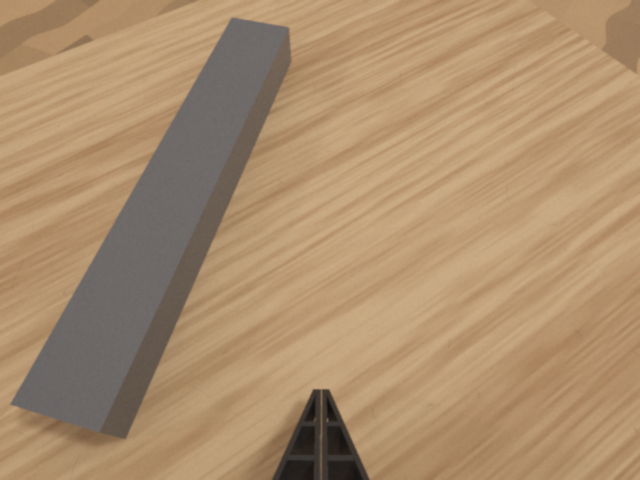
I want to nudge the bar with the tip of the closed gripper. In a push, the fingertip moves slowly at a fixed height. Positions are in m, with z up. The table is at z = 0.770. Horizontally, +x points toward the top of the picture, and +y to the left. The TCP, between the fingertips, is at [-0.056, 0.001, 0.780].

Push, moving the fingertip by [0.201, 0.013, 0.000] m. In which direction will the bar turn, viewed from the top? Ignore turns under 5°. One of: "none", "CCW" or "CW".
none

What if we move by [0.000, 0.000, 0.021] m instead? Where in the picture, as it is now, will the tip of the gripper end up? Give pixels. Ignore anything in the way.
[321, 385]

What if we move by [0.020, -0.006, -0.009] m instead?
[338, 345]

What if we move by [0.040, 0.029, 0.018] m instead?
[233, 261]
